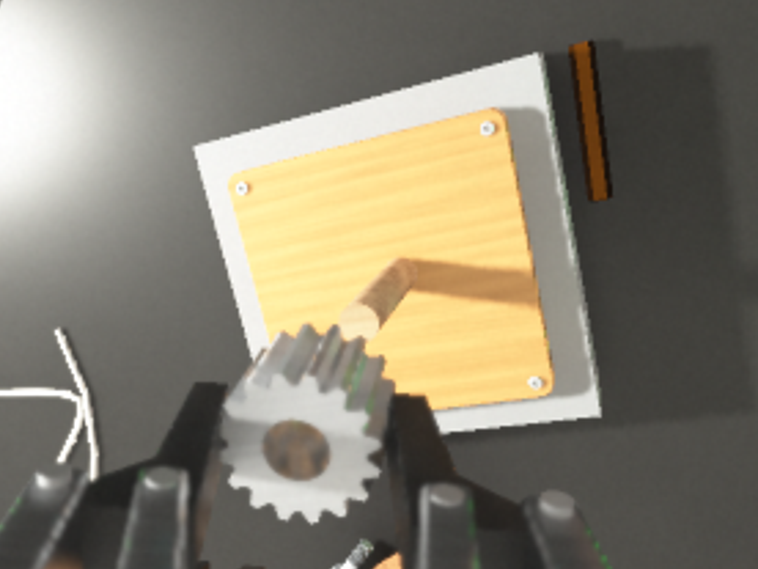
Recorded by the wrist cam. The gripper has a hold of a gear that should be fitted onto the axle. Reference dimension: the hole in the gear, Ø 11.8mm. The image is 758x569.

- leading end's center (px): (322, 391)
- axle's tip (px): (358, 323)
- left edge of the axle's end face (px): (338, 321)
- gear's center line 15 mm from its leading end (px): (305, 429)
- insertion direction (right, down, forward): [0.31, -0.31, 0.90]
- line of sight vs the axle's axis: 22°
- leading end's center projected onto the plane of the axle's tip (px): (389, 306)
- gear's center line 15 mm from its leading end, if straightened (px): (297, 422)
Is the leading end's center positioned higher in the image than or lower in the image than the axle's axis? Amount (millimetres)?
higher, 6 mm
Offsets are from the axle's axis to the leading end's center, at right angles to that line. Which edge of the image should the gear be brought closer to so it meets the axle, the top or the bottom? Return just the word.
bottom
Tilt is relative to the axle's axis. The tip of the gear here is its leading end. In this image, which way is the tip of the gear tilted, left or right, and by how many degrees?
Left, 5 degrees
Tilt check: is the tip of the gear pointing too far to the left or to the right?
left
